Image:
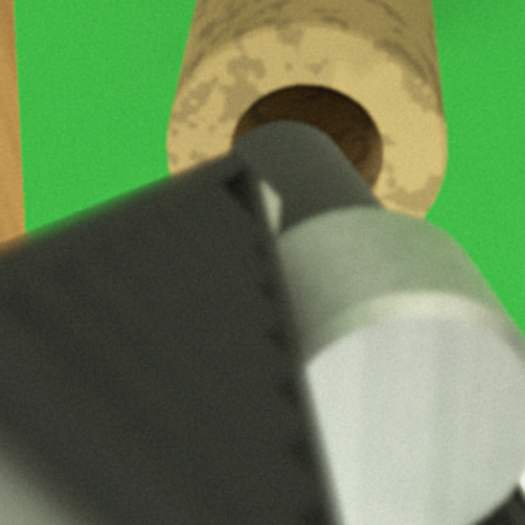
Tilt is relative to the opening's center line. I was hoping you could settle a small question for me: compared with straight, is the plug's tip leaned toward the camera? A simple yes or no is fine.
No
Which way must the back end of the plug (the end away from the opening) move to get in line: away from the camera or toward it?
Away from the camera
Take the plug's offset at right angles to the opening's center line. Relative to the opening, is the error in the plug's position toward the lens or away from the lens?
Toward the lens
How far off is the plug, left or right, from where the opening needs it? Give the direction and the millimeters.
2.1 mm left
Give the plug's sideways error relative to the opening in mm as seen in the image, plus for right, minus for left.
-2.1 mm
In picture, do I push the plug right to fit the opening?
Yes
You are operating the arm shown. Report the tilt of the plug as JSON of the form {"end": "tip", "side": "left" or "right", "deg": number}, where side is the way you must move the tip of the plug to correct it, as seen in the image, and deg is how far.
{"end": "tip", "side": "right", "deg": 13.3}
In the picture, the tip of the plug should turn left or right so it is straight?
right
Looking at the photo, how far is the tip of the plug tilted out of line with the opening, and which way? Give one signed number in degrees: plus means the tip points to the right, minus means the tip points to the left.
-13.3°
